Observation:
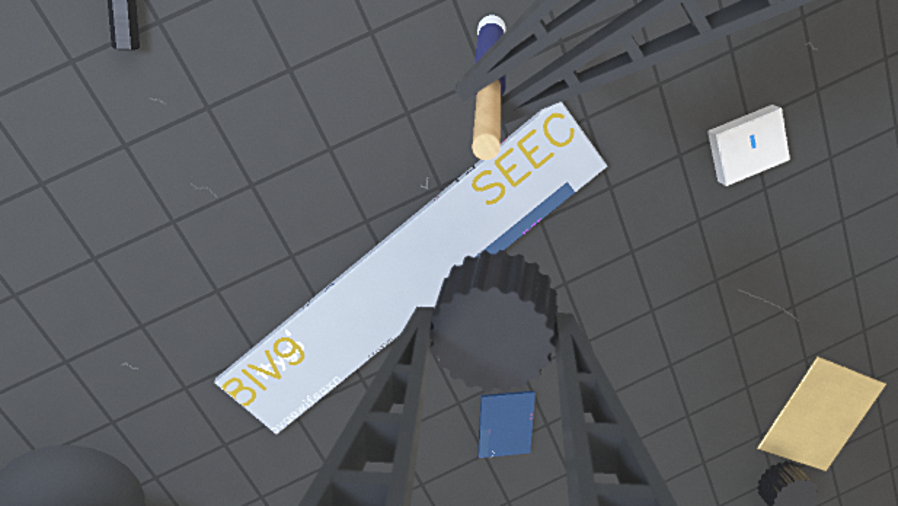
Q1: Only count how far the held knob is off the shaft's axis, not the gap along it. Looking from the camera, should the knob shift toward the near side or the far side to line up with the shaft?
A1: Near side
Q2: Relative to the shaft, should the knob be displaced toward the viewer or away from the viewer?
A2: Toward the viewer
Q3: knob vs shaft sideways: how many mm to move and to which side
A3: 3 mm, left
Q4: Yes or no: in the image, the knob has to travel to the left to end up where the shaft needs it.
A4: Yes
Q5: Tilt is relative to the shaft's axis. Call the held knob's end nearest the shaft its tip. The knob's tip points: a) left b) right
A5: b
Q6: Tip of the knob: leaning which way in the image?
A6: Right
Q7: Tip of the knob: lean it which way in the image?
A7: Left
